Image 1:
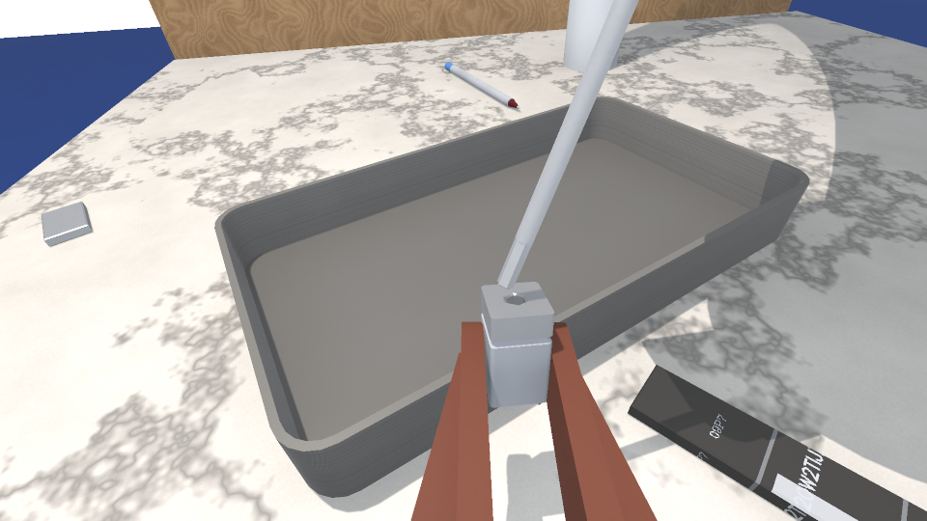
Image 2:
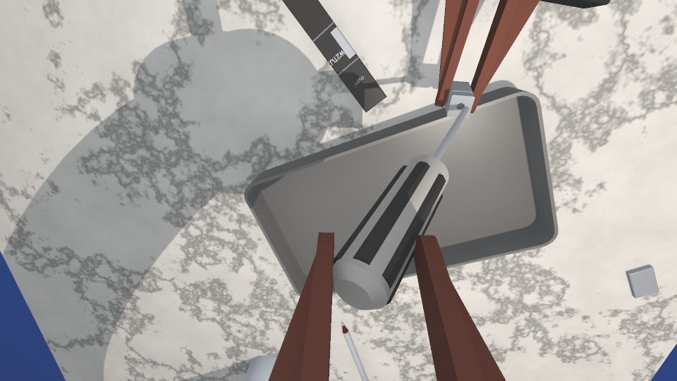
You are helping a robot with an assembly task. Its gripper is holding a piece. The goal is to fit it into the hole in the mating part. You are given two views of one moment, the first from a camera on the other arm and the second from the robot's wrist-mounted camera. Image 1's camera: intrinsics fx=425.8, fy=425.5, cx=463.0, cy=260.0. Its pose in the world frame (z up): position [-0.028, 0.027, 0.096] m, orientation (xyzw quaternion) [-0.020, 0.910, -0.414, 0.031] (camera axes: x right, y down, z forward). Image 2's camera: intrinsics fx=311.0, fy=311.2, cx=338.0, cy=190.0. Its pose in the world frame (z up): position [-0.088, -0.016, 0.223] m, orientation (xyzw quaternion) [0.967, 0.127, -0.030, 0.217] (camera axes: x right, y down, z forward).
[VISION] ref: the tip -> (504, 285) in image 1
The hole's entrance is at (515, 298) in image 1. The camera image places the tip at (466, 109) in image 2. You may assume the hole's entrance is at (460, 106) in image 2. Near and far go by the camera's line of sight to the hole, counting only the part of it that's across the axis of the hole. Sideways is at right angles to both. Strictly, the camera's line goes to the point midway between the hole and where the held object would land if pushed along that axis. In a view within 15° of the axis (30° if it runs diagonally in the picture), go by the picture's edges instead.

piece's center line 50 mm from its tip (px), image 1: (621, 11)
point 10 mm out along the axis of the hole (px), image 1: (517, 254)
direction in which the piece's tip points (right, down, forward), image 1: [-0.32, 0.87, 0.37]
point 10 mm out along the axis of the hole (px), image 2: (462, 114)
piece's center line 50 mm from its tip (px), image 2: (441, 149)
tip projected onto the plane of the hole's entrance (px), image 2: (465, 106)
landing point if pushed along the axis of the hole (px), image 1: (504, 301)

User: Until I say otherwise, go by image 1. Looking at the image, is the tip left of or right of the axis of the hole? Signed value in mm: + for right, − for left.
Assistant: -2.3

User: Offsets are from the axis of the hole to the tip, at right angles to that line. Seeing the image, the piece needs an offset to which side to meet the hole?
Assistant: The right

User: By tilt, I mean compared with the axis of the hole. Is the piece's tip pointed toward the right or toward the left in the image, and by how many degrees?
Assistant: Toward the left, 19.8°

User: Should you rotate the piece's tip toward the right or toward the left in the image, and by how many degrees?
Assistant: Toward the right, 19.8°

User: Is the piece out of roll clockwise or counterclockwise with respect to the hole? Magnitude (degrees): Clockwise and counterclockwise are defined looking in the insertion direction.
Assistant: clockwise, 3.0°

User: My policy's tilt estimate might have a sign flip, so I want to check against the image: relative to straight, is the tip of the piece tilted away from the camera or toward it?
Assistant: The tip is tilted toward the camera.

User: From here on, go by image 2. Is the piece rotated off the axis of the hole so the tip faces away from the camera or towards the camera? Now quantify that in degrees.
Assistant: away, 10.3°

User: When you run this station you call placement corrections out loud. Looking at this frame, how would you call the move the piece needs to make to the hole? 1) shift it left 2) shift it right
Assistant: 1

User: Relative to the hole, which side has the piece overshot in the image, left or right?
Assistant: Right
